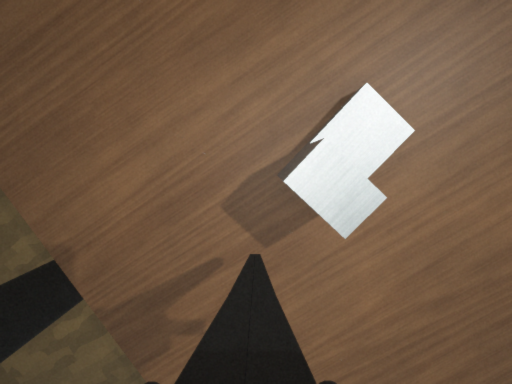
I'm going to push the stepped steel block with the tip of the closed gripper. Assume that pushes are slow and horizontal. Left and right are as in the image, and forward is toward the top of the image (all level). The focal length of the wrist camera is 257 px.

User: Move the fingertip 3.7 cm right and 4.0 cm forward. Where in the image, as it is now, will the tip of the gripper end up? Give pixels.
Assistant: (318, 191)

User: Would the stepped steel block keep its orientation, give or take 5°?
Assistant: Yes

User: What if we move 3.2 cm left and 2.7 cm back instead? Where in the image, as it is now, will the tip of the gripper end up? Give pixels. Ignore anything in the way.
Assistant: (203, 299)

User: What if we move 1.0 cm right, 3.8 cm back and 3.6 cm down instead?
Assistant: (269, 289)

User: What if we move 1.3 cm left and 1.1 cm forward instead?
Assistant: (233, 240)

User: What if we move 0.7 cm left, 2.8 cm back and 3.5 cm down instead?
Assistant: (247, 276)

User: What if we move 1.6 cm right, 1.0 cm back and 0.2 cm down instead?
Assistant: (282, 272)

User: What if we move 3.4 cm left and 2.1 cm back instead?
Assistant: (199, 289)

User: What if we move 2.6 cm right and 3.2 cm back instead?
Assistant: (297, 308)
